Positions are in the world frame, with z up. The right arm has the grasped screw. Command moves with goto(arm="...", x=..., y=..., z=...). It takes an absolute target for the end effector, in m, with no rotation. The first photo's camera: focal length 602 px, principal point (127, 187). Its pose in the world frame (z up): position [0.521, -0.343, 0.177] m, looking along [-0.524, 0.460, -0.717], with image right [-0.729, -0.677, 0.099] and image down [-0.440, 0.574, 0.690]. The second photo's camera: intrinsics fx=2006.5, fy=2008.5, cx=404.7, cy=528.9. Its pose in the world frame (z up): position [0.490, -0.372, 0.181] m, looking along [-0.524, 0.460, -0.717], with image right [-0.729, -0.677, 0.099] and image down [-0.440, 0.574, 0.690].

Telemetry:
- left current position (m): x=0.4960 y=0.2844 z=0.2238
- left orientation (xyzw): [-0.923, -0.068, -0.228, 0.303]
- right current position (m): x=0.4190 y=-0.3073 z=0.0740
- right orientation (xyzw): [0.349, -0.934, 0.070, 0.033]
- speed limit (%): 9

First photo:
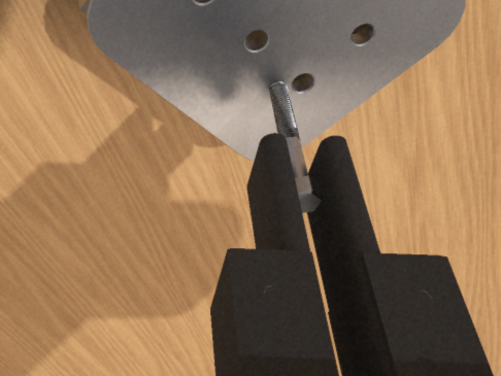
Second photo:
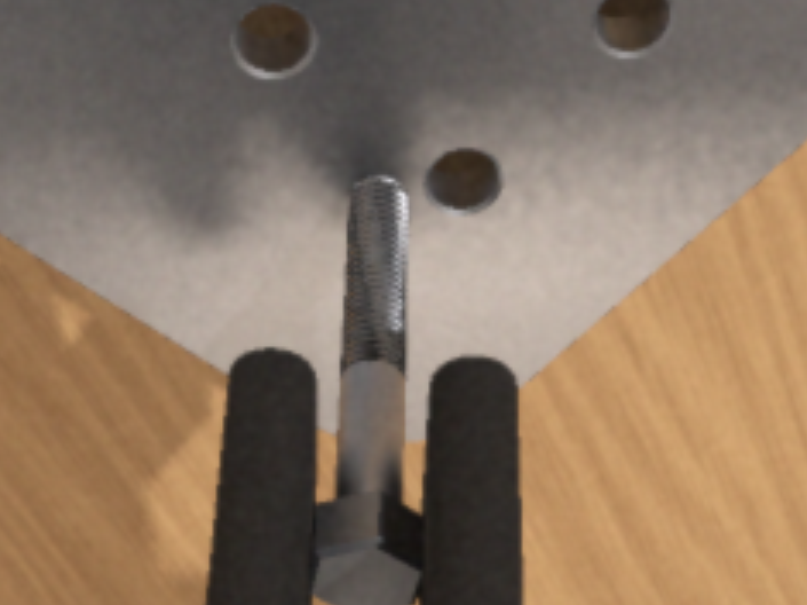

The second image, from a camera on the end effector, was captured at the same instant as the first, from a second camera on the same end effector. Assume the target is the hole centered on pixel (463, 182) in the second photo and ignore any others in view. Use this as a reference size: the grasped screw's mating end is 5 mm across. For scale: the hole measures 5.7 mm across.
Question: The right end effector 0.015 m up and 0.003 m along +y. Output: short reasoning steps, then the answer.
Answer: Now at x=0.4190 y=-0.3073 z=0.0740
Move by x=0.0000 y=0.0030 z=0.0150
x: 0.4190 + 0.0000 = 0.4190
y: -0.3073 + 0.0030 = -0.3043
z: 0.0740 + 0.0150 = 0.0890
So: goto(arm="right", x=0.4190, y=-0.3043, z=0.0890)
